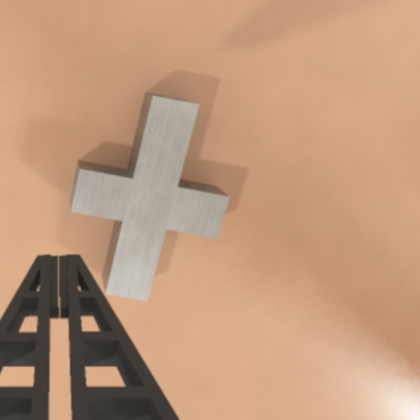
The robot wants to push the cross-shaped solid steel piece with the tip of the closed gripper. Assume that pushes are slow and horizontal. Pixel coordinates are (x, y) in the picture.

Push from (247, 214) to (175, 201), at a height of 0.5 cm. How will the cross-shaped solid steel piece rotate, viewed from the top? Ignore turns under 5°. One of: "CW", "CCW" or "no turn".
no turn
